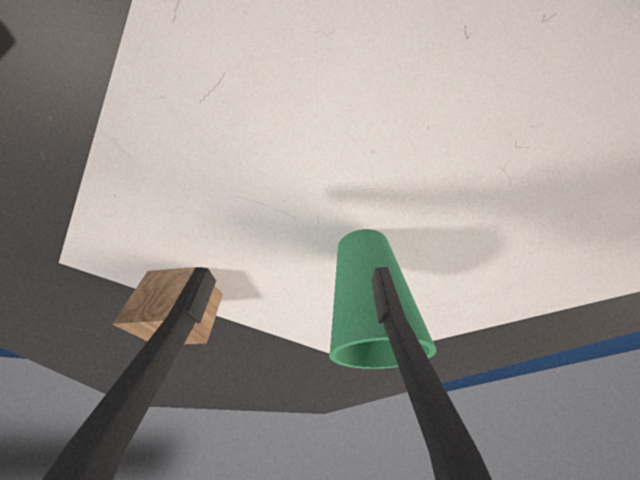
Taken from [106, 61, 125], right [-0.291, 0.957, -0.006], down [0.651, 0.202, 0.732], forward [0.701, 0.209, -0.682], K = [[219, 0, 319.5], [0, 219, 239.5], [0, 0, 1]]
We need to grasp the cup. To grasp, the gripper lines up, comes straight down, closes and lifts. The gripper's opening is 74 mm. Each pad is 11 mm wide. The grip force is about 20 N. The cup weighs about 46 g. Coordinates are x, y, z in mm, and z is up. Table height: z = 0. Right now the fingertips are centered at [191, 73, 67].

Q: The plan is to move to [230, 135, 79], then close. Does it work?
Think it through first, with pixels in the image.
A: Open fingertips: [316, 341] and [438, 342]
Their height above the table: 79 mm
Way in: clear.
The fingers overlap it by 7 mm from their tips.
Width at the pads: 59 mm
Once gripped, the pads press on it head-on.
Weight: about 46 g
Center of mass: [369, 289], 5 mm horizontally from the middle of where it's gripped
The pads can hold that.
Answer: Yes

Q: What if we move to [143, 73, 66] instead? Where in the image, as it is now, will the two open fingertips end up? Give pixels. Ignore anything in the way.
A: [205, 186] and [444, 186]

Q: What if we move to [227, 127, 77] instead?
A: [304, 336] and [428, 336]

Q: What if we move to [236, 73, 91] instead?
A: [201, 357] and [340, 358]

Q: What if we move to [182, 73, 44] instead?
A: [227, 225] and [374, 225]

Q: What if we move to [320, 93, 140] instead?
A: [216, 475] and [327, 476]

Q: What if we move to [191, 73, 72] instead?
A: [209, 282] and [374, 283]

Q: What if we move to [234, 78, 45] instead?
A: [233, 282] and [343, 282]

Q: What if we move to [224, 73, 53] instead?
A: [223, 283] and [344, 283]
